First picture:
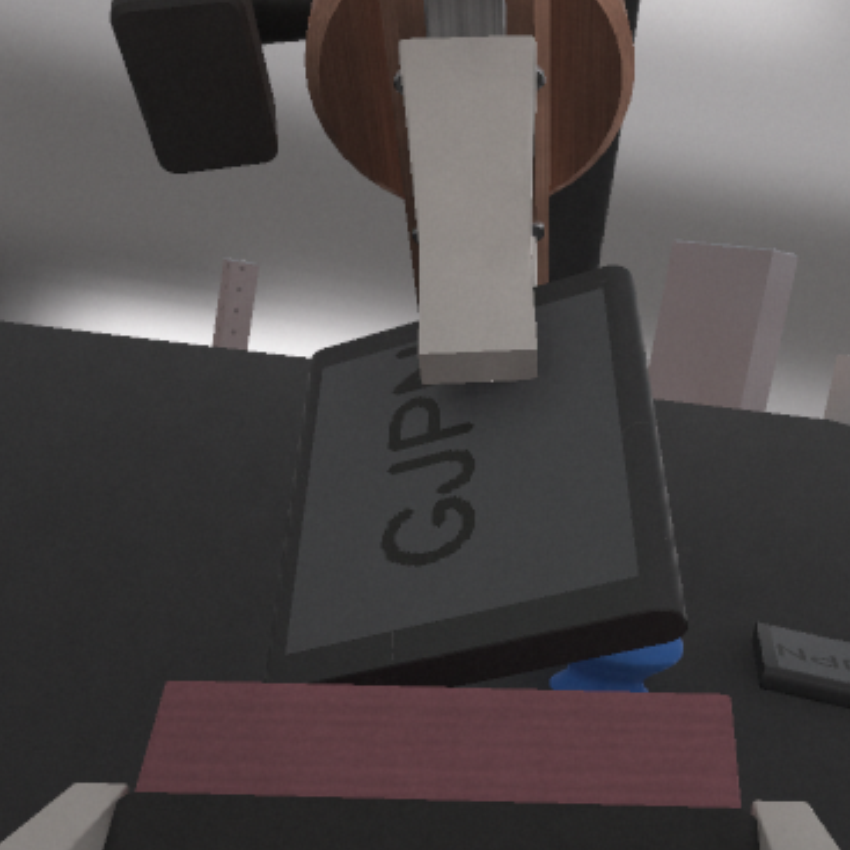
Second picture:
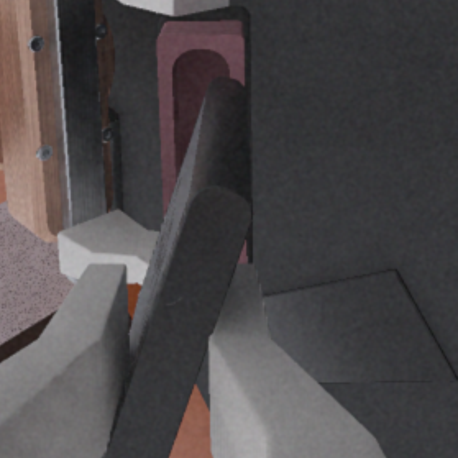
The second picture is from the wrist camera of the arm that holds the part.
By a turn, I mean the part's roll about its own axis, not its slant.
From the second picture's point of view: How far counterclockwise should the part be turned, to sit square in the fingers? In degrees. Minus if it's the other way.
19

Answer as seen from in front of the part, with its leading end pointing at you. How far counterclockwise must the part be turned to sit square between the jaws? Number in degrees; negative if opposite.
-19

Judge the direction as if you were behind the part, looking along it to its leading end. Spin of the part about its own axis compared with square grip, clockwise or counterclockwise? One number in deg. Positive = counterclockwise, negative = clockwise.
-19

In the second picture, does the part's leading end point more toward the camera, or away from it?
Away

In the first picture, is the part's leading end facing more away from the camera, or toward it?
Toward
